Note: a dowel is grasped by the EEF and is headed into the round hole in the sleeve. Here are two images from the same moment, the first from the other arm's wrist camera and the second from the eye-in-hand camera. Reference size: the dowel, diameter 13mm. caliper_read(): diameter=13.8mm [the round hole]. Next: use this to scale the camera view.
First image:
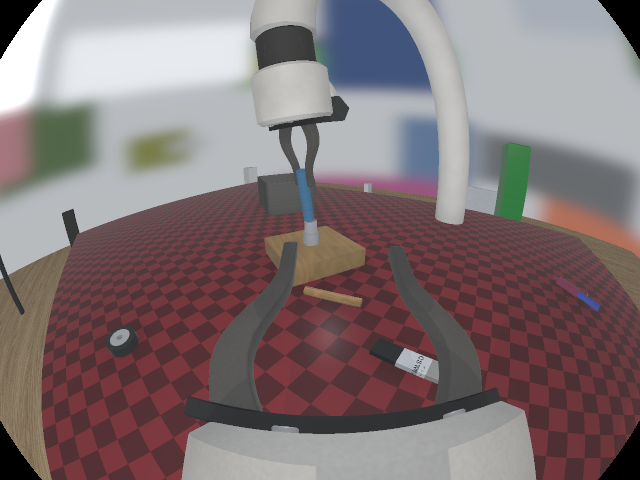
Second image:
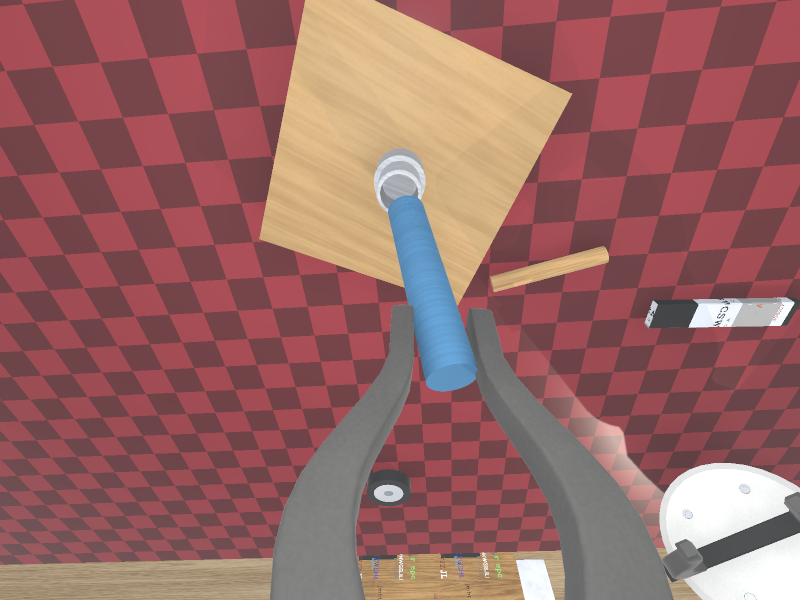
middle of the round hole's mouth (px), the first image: (310, 220)
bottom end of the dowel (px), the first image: (309, 218)
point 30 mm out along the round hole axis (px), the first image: (309, 198)
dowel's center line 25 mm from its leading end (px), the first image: (306, 202)
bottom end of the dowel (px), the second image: (406, 211)
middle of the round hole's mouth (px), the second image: (399, 193)
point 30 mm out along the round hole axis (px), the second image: (397, 221)
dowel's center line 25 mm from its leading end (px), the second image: (419, 257)
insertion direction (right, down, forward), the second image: [0.01, -0.52, 0.86]
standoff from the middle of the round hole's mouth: 4.1 mm
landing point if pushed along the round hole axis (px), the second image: (406, 207)
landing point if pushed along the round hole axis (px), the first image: (309, 221)
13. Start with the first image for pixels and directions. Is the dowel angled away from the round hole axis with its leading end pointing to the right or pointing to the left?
right
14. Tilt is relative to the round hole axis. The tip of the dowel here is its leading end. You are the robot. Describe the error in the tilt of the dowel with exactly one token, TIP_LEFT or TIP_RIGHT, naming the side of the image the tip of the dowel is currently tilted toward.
TIP_RIGHT
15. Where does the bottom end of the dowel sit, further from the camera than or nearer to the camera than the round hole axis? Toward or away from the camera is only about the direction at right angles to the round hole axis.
nearer
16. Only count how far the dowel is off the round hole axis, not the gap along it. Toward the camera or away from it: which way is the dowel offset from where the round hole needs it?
Toward
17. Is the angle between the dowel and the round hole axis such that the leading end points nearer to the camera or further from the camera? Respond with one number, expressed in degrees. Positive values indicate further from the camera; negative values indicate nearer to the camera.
19
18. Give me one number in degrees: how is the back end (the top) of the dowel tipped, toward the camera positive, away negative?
+19°
